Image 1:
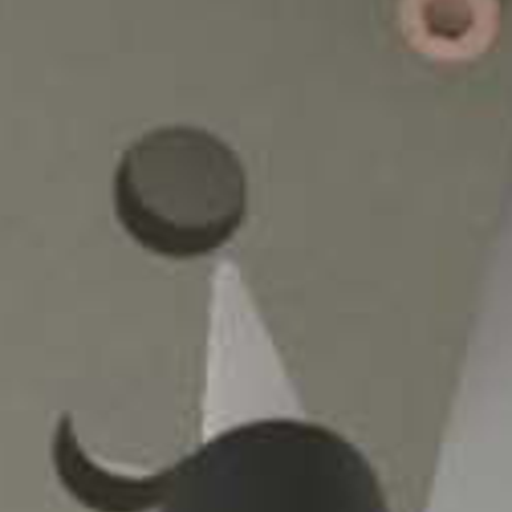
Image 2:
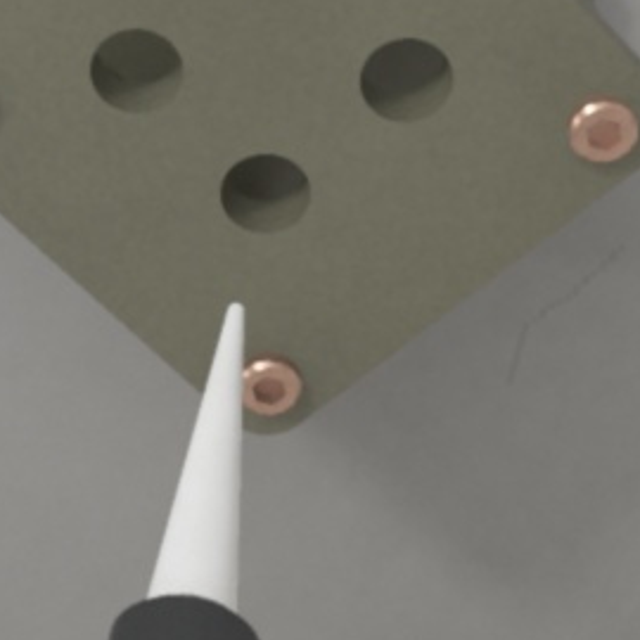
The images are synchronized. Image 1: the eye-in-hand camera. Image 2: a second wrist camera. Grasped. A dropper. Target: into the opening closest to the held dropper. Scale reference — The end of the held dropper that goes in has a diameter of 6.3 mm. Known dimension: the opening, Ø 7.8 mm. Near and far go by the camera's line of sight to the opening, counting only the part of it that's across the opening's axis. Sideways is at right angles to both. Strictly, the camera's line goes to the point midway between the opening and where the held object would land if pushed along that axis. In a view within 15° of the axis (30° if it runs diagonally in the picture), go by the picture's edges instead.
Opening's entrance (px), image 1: [180, 192]
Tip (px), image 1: [226, 272]
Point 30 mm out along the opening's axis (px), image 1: [94, 392]
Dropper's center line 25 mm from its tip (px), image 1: [261, 466]
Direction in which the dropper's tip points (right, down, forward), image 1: [-0.15, -0.09, 0.98]
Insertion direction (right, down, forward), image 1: [0.03, -0.08, 1.00]
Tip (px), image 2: [236, 309]
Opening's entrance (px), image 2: [265, 194]
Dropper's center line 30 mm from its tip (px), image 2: [188, 626]
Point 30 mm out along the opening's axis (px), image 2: [274, 413]
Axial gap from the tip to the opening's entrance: 12.5 mm
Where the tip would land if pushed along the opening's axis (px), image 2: [235, 227]
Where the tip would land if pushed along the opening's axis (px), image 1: [252, 197]
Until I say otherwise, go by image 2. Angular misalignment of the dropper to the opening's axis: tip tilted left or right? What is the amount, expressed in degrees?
Right, 6 degrees
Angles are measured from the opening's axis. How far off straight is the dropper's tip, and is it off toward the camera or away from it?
8°, toward the camera
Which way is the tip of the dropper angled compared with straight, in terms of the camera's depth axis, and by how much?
Toward the camera, 8°
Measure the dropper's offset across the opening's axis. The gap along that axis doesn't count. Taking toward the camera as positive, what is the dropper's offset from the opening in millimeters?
-3.2 mm
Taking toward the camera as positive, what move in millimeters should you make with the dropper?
3.2 mm
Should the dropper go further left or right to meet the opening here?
right
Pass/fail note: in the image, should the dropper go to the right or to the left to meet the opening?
To the right
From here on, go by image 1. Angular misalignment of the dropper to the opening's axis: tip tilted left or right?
Left
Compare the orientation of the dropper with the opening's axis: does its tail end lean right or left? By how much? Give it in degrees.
Right, 10 degrees
